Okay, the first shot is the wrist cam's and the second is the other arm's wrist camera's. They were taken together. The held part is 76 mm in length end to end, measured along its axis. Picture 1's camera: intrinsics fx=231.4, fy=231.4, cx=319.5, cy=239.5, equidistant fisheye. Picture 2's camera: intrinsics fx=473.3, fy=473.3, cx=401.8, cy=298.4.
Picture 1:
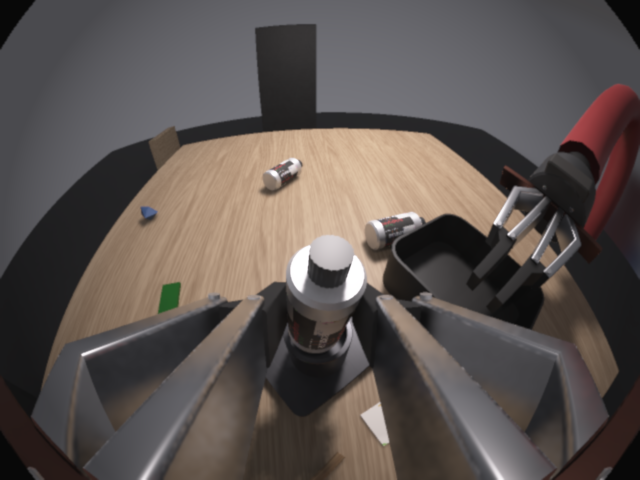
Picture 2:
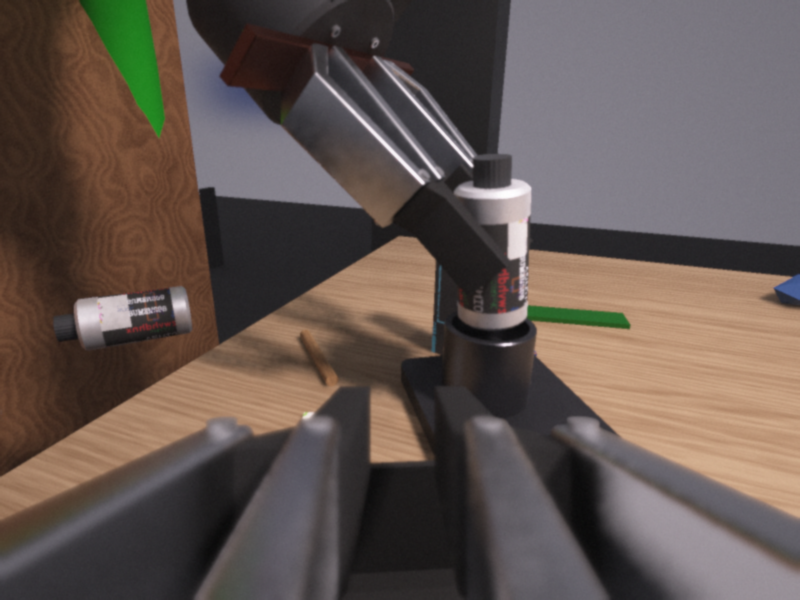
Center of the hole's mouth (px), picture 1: [317, 331]
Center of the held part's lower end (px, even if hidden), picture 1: [314, 328]
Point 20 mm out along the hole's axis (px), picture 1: [317, 317]
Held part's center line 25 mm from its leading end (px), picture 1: [318, 312]
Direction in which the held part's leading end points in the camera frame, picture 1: [-0.10, 0.68, 0.73]
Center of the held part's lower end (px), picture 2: [492, 316]
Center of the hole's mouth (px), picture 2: [490, 324]
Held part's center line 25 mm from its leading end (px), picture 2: [492, 268]
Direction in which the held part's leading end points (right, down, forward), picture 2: [0.08, 0.91, 0.41]
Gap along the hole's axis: 3.6 mm
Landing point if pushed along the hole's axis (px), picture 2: [491, 322]
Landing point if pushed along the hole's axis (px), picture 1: [314, 331]

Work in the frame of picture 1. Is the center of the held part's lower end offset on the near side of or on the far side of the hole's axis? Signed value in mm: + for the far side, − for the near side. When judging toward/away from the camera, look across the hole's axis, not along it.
0.1

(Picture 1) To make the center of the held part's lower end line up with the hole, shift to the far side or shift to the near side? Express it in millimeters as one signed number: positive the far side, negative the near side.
-0.1

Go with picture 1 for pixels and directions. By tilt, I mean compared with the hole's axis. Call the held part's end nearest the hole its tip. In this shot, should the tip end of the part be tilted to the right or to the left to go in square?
It should be tilted to the right.

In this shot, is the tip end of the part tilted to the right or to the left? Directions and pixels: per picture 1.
It's tilted to the left.

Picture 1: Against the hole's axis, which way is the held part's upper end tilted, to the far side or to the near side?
Near side

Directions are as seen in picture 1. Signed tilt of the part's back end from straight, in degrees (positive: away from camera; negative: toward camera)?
-4°

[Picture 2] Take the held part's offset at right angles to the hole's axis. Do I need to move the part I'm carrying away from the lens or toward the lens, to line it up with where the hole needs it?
I need to move it toward the lens.

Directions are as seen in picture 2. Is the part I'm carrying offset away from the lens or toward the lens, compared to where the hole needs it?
It's offset away from the lens.

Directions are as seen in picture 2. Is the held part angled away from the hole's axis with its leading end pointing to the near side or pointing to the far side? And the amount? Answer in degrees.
5° to the far side

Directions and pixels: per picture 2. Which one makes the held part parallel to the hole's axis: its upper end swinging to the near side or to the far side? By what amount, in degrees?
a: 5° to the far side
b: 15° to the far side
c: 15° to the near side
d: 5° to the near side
a
